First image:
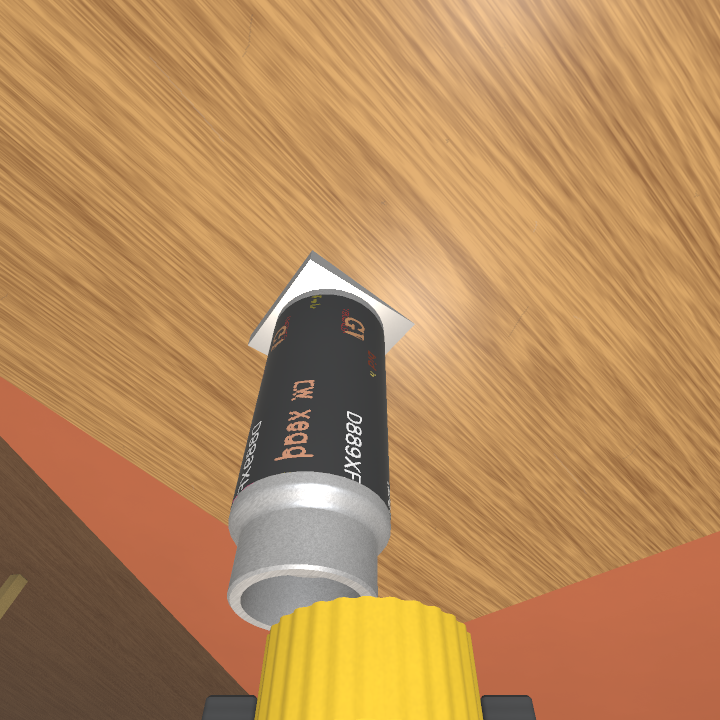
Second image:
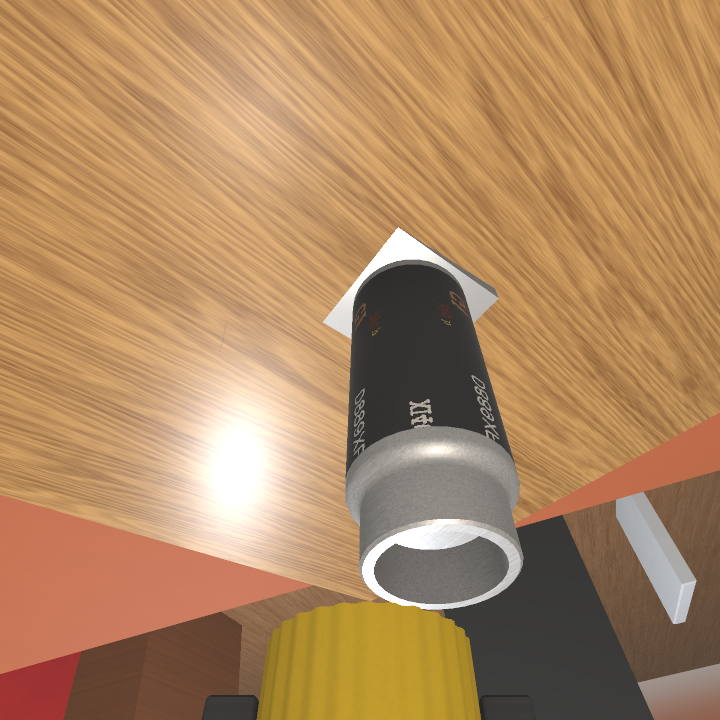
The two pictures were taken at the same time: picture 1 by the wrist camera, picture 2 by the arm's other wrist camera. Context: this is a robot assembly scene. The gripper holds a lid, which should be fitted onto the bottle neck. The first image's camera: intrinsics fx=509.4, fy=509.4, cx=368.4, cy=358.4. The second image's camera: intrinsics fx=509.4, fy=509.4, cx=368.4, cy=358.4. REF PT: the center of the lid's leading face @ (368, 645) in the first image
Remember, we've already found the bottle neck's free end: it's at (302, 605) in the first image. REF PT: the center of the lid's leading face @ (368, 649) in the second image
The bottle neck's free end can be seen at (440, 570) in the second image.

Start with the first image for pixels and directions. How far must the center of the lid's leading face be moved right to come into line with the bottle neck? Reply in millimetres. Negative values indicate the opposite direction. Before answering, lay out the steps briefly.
Leading end at (368, 645), bottle neck at (302, 605)
Gap along the axis ≈ 12.2 mm
Pushed straight on, it lands at (368, 586)
Its miss has a component of 65.2 px right
Scale that way ≈ 4.37 px/mm
Offset = 65.2 / 4.37 = 14.9 mm
Answer: -14.9

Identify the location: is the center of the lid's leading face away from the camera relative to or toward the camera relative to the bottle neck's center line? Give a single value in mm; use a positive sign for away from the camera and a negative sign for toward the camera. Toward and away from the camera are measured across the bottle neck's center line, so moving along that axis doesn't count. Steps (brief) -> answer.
The first image: leading end at (368, 645), bottle neck at (302, 605)
The second image: leading end at (368, 649), bottle neck at (440, 570)
Let g be the gap along the axis, d the offset away from the first image's camera, and s the offset to the right in the first image
s ≈ 14.9 mm
In the first image it looks 6.6 mm out along the axis: 0.91 g + 0.41 d - 0.02 s = 6.6
In the second image it looks 13.9 mm out along the axis: 0.87 g - 0.48 d - 0.11 s = 13.9
Solving: g = 12.2 mm, d = -10.3 mm
Answer: -10.3

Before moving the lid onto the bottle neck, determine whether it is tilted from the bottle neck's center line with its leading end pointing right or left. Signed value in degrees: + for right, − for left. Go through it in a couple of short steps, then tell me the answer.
Leading end at (368, 645)
10 mm back along its center line: (368, 701)
If it were straight, that would be at (368, 701)
The difference has a component of 0.0 px right
At about 5.26 px/mm, that's 0.0 / 5.26 = 0.0 mm
Its tail end leans asin(0.0 / 10) = 0° that way
Answer: 0

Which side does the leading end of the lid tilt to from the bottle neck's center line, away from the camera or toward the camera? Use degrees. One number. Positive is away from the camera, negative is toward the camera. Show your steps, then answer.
Leading end at (368, 645)
10 mm back along its center line: (368, 701)
If it were straight, that would be at (368, 701)
The difference has a component of 0.4 px toward the camera
At about 1.8 px/mm, that's 0.4 / 1.8 = 0.2 mm
Its tail end leans asin(0.2 / 10) = 1° that way, so its leading end points away from the camera
Answer: 1
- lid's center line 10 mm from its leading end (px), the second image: (368, 705)
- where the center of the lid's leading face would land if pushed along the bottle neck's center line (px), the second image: (368, 592)

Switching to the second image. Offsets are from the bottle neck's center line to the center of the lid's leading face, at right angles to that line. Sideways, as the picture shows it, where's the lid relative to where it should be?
Too far left

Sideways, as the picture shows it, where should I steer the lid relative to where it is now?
Further right
